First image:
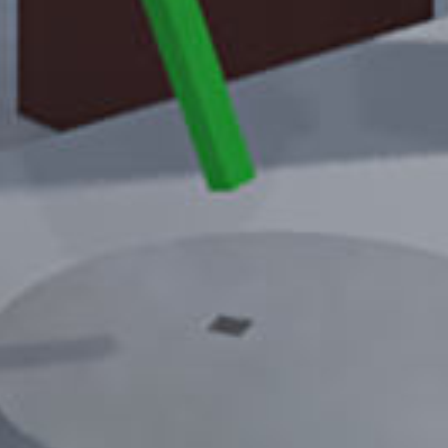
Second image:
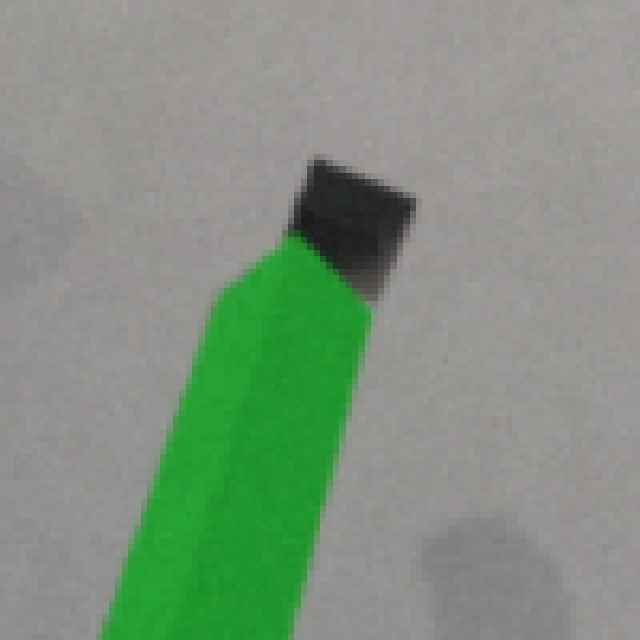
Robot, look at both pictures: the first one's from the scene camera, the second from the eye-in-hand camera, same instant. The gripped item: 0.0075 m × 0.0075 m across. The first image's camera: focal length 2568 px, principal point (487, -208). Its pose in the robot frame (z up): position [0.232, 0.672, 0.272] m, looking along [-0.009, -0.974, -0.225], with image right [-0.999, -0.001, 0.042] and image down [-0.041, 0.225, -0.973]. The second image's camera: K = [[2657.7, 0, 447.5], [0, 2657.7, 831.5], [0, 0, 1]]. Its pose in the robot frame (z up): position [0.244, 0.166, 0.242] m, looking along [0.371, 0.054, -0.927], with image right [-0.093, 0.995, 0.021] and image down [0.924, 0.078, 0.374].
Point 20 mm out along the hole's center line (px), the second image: (342, 279)
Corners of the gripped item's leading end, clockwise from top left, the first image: (209, 192), (235, 178), (257, 177), (231, 191)
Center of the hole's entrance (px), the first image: (228, 324)
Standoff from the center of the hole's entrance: 30.5 mm
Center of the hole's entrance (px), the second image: (346, 231)
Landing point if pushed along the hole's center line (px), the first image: (230, 319)
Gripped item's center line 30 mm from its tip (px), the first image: (187, 52)
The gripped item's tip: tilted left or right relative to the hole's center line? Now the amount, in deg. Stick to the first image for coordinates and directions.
Right, 19.7°
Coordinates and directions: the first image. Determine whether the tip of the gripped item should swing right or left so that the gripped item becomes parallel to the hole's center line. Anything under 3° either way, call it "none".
Left
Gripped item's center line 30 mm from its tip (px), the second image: (214, 572)
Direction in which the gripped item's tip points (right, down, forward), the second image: [0.11, -0.66, 0.74]
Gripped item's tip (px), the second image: (294, 303)
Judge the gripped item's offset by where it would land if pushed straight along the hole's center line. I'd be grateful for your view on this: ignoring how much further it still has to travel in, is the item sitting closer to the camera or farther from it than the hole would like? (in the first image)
farther
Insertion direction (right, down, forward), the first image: [-0.04, 0.97, 0.23]
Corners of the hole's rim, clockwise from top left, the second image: (315, 157), (419, 201), (377, 304), (274, 262)
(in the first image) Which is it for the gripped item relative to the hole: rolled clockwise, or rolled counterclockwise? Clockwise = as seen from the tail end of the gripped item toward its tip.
Clockwise
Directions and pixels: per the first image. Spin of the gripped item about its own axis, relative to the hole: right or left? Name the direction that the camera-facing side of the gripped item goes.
Left
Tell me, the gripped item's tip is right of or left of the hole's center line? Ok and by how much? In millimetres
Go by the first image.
Right, 0.3 mm
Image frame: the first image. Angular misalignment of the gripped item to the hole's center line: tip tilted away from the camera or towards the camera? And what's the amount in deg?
Towards, 7.8°
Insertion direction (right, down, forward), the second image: [-0.02, -0.37, 0.93]
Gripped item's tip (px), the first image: (233, 185)
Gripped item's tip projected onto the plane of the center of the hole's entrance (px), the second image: (307, 227)
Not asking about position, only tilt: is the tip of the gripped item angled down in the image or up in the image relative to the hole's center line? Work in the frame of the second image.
Up
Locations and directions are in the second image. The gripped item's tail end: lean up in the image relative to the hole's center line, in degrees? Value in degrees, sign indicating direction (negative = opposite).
-19.7
